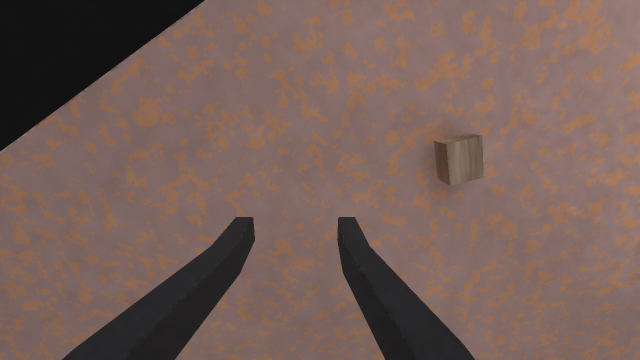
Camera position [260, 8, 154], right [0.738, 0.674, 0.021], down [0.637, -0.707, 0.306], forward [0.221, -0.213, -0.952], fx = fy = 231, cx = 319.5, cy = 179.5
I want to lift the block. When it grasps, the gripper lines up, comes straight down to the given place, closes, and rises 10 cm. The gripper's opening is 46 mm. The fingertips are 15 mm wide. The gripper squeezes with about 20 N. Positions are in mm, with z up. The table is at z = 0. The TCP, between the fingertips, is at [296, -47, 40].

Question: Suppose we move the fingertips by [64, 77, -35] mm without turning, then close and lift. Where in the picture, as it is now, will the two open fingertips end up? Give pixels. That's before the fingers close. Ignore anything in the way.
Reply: [410, 184] and [477, 184]

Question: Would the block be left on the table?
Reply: Yes

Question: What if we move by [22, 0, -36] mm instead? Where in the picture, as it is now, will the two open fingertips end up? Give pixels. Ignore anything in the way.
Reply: [291, 222] and [355, 222]

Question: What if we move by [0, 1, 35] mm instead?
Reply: [233, 272] and [346, 272]
